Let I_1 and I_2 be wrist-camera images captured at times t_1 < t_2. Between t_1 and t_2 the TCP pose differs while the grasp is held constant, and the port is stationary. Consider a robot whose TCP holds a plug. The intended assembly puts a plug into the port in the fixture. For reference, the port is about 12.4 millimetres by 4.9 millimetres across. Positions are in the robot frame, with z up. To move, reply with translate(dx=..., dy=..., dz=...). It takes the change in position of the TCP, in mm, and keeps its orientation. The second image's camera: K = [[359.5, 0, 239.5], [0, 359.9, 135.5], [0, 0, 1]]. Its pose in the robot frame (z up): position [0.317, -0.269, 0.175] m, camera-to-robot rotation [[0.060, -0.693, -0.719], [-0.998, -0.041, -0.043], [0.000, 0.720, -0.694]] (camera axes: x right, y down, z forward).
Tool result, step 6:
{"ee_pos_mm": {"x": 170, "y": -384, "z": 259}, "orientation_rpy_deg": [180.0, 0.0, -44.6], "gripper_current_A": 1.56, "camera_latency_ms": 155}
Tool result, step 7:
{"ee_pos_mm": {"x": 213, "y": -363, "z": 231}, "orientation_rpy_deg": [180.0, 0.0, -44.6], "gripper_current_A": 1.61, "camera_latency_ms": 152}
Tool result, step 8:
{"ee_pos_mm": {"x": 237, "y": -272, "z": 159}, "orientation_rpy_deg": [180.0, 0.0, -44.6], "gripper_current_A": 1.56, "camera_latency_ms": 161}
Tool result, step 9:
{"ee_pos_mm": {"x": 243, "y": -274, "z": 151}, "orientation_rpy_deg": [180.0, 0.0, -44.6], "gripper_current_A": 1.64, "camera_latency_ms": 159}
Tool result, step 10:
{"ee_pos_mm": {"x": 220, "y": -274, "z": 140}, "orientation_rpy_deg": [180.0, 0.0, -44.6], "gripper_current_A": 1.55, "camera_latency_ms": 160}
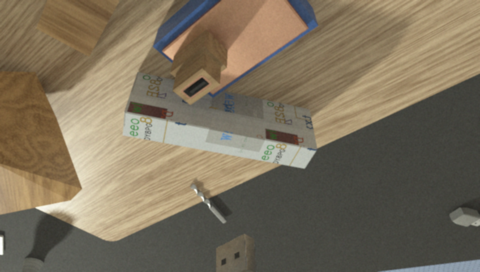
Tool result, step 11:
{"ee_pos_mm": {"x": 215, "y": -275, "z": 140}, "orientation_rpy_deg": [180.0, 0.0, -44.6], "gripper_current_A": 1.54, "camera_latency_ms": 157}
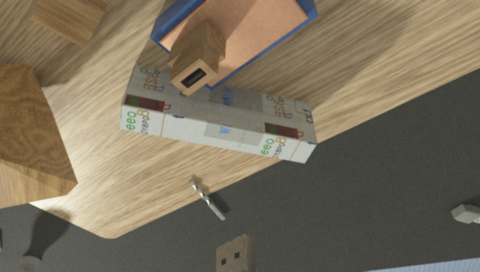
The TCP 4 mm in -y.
translate(dx=0, dy=-4, dz=0)
